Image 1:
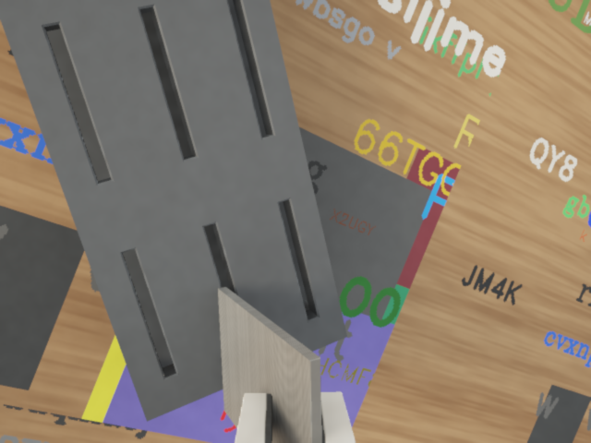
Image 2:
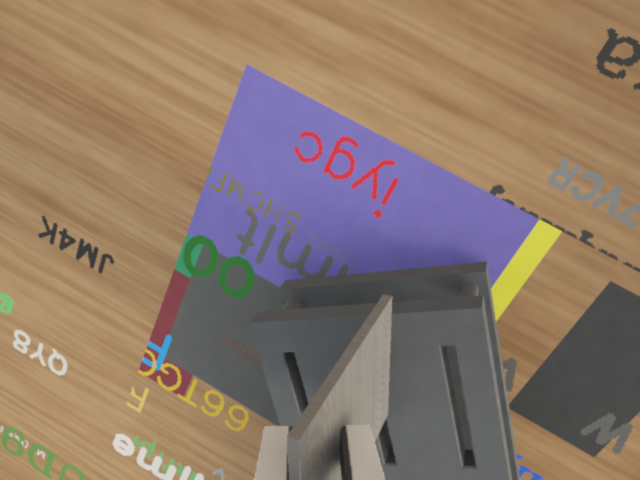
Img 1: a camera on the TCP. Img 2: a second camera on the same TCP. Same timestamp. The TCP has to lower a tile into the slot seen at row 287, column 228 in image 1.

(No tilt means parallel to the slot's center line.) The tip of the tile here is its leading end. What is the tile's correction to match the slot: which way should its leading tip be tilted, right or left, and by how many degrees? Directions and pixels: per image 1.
Right, 6 degrees
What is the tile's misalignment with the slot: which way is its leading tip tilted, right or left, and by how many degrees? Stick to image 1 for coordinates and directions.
Left, 6 degrees
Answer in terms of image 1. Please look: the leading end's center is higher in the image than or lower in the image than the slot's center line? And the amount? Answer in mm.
lower, 20 mm
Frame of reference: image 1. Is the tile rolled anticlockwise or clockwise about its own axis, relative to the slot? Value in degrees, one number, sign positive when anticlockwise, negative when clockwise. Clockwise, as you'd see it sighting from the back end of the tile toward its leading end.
-13
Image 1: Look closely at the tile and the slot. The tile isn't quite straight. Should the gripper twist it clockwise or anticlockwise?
anticlockwise
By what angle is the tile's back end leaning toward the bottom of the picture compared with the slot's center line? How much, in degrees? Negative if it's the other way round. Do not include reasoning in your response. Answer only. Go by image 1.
-2
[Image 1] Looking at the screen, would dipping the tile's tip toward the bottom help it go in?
No
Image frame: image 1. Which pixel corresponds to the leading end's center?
(224, 349)
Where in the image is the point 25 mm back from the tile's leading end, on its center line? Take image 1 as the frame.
(254, 381)
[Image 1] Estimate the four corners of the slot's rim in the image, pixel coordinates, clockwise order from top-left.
(204, 227), (215, 223), (250, 344), (240, 348)
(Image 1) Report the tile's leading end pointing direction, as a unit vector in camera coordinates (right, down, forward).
[-0.45, -0.14, 0.88]
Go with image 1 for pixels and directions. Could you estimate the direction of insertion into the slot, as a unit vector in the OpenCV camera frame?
[-0.36, -0.17, 0.92]
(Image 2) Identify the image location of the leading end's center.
(385, 356)
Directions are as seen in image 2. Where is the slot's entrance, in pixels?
(377, 409)
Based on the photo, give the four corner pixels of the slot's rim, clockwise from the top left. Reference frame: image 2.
(357, 350), (369, 349), (395, 464), (384, 464)
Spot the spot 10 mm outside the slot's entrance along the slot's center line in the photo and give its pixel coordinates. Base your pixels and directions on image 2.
(369, 430)
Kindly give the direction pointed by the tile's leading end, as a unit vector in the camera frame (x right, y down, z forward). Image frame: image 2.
[0.40, -0.37, 0.84]
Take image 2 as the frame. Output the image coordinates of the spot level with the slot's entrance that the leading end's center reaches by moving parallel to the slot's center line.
(386, 355)
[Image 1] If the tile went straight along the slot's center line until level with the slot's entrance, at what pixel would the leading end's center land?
(224, 348)
